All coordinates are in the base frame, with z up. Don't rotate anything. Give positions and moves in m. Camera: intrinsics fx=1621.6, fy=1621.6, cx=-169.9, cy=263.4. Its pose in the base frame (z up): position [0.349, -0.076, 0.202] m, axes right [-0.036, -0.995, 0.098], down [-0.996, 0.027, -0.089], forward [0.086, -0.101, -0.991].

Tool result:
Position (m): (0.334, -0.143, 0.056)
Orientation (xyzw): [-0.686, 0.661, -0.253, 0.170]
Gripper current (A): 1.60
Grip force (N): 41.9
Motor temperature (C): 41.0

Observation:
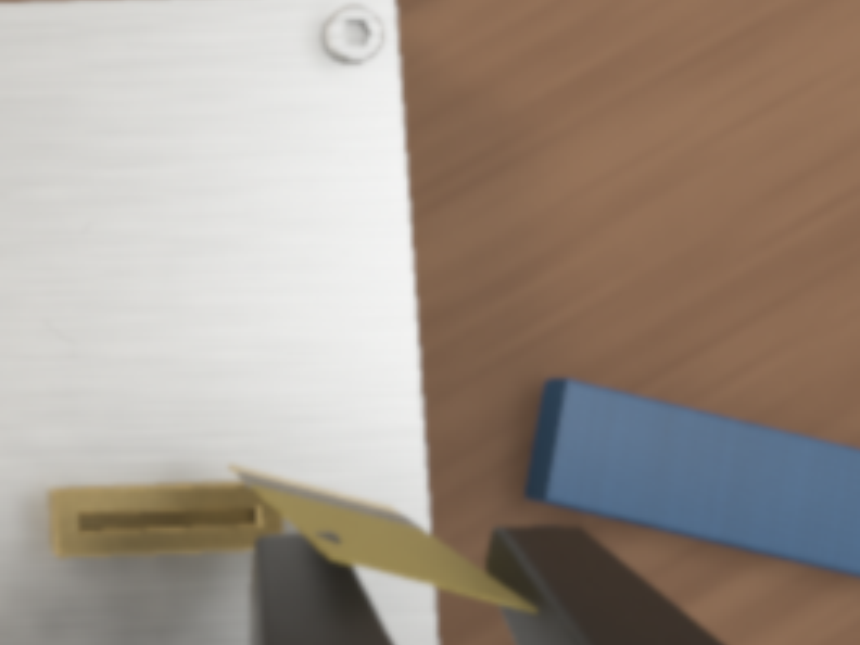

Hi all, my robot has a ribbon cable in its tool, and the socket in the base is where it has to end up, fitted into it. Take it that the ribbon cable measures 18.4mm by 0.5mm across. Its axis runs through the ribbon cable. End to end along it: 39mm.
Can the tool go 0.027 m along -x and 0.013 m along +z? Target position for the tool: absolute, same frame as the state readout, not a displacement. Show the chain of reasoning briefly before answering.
Now at (0.334, -0.143, 0.056)
Move by (-0.027, 0.000, 0.013)
x: 0.334 - 0.027 = 0.307
y: -0.143 + 0.000 = -0.143
z: 0.056 + 0.013 = 0.069
So: (0.307, -0.143, 0.069)

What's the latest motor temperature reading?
41.0 C

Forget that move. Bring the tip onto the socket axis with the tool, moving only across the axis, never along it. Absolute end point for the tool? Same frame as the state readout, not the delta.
(0.331, -0.128, 0.055)
